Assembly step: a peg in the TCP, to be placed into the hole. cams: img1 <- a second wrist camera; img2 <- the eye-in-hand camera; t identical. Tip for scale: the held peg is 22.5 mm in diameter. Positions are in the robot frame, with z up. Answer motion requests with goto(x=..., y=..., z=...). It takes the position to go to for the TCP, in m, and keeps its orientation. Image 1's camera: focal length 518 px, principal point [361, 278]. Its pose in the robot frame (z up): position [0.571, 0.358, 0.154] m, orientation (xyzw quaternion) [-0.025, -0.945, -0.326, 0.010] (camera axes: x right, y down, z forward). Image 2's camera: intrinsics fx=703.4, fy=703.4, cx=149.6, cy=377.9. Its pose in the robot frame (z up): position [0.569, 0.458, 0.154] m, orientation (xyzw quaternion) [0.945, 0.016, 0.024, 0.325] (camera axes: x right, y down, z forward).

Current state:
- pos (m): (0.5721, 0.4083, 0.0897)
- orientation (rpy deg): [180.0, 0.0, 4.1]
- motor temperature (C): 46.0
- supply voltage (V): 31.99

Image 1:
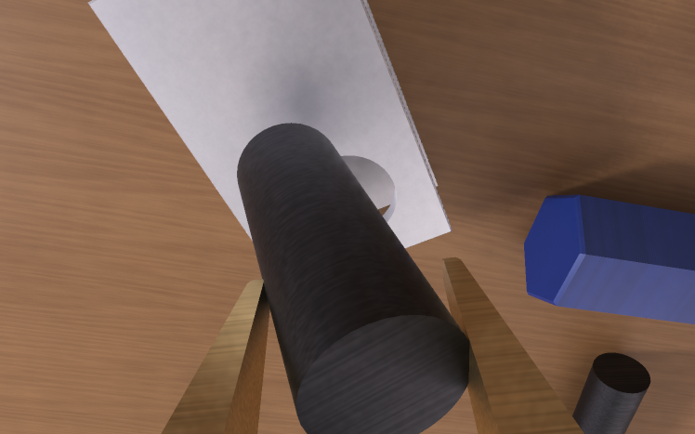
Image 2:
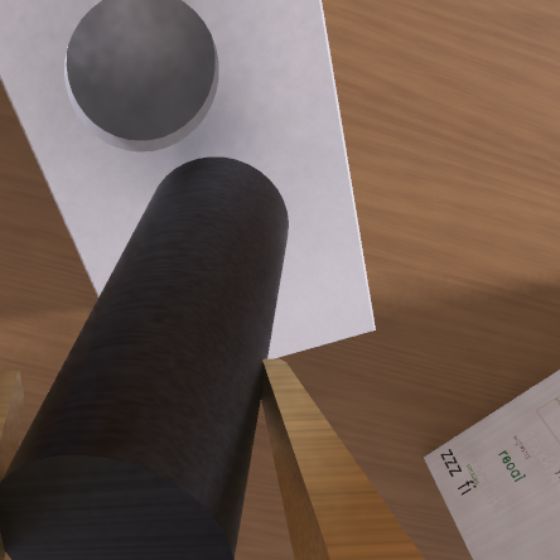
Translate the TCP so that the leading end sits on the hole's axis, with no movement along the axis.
goto(x=0.5599, y=0.4257, z=0.0897)
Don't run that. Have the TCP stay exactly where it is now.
goto(x=0.5721, y=0.4083, z=0.0897)
